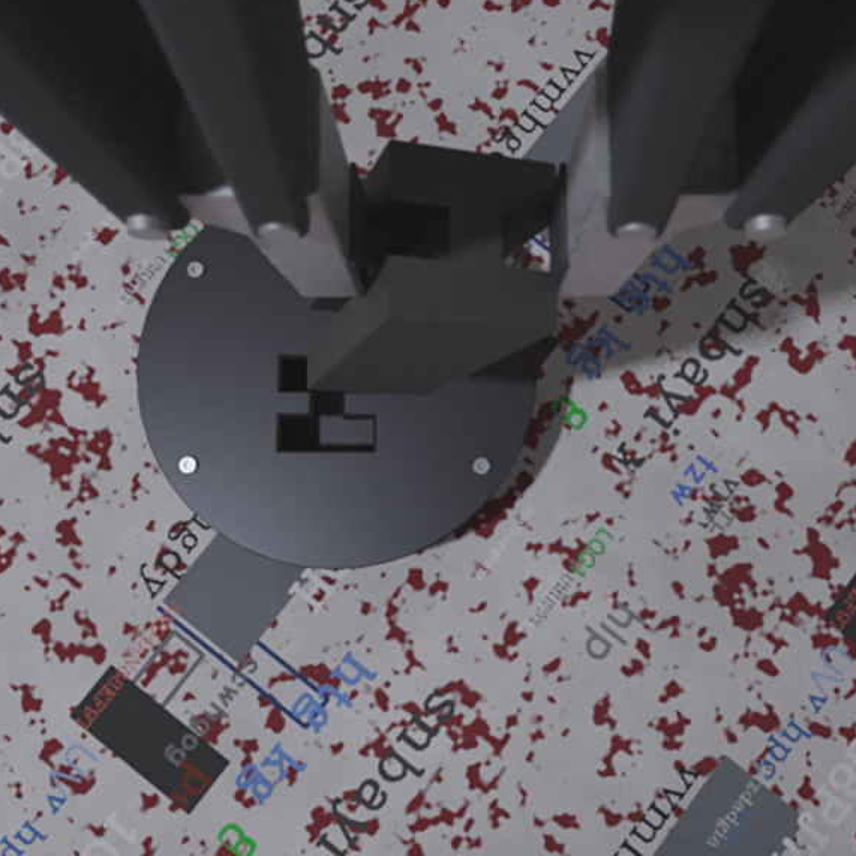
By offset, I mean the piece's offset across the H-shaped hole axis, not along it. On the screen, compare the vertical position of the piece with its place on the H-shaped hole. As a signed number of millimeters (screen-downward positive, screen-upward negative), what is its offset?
-6 mm
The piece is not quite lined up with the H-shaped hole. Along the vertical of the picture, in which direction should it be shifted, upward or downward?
Downward
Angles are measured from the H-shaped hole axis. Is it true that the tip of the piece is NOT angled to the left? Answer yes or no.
no
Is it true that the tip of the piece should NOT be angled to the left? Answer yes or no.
yes
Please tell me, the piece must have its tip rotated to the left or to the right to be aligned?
To the right.
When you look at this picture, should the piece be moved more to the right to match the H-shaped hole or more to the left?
left
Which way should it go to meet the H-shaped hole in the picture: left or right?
Left
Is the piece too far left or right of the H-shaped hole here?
right
